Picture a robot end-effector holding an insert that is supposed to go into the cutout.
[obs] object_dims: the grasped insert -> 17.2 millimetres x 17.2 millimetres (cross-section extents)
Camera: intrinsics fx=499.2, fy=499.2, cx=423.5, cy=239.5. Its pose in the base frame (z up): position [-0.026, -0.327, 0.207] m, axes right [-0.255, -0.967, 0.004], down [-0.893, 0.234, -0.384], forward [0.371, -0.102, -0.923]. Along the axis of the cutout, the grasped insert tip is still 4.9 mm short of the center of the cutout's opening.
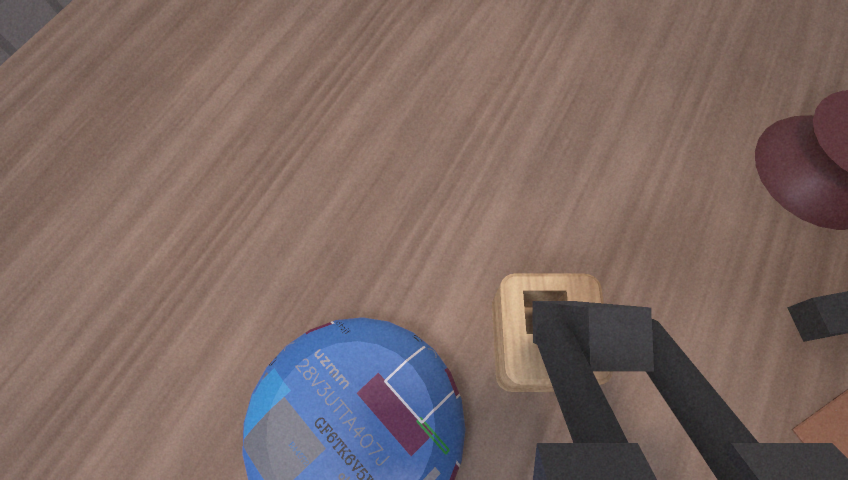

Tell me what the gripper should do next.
Tilt the insert's tail end 17° up in the image, pivoting on its leading end. Move the insert 1.1 mm left and 5.4 mm up in the image. Then slide it straight in.

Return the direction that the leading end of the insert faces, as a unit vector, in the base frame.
[0.28, -0.08, -0.96]
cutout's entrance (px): (546, 312)
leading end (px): (553, 321)
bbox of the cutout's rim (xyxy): [522, 290, 571, 334]
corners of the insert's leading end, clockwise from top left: (532, 300), (573, 300), (574, 342), (533, 342)
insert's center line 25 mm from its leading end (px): (571, 326)
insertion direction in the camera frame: [0.00, 0.38, 0.92]
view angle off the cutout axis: 20°
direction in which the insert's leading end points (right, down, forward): [0.00, 0.10, 1.00]
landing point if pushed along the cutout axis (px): (550, 324)
